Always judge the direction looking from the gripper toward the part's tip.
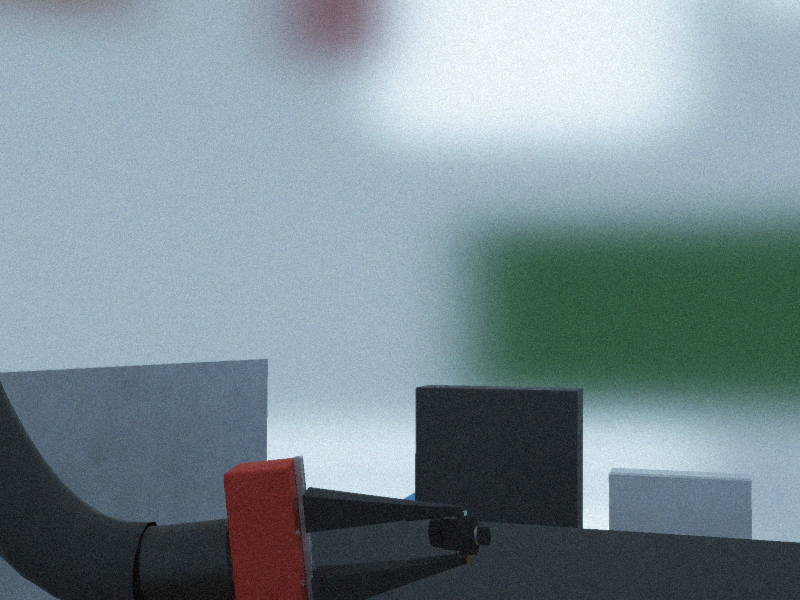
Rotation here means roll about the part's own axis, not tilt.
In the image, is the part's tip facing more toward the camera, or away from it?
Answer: Toward
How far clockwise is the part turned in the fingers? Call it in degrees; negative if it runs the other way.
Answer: -4
